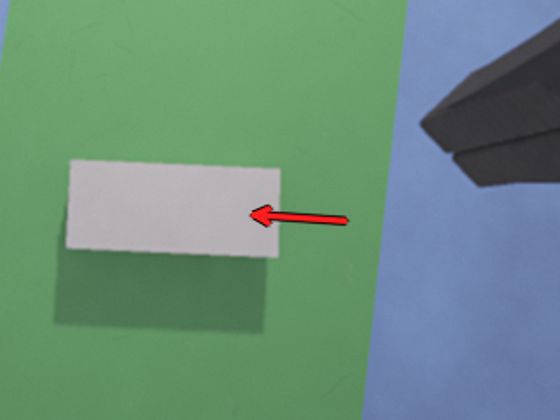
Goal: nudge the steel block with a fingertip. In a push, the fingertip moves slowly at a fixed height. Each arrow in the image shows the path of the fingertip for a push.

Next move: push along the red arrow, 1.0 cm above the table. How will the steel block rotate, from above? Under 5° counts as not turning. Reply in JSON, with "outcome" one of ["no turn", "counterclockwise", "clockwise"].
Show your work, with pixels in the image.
The push goes from [344, 220] to [254, 214].
In the image, it goes mostly left.
The center of mass is at [172, 209].
The push's line passes through the center of mass.
Pushing left, through the center of mass, slides it with almost no turn.
Answer: {"outcome": "no turn"}
